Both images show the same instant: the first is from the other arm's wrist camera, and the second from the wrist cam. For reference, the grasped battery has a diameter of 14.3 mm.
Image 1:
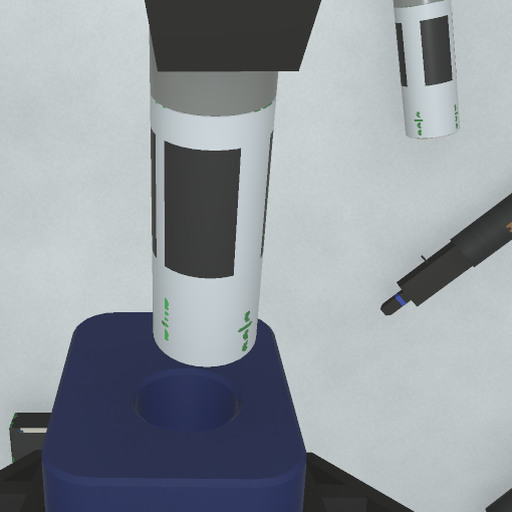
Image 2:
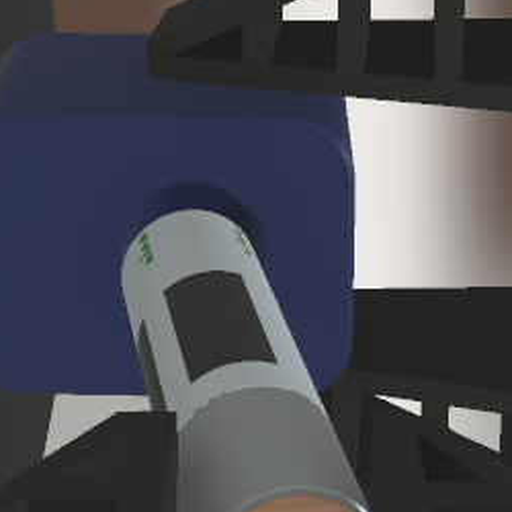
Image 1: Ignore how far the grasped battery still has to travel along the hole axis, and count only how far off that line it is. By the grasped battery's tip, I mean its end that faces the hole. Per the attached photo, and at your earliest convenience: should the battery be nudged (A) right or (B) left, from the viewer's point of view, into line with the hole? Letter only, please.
B

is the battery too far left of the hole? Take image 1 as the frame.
no

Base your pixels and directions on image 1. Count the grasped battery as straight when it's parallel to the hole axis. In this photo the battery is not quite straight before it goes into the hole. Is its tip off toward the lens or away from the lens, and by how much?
Away from the lens, 12.0°

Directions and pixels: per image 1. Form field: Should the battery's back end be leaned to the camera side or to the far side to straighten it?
The back end should be leaned 12.0° to the far side.
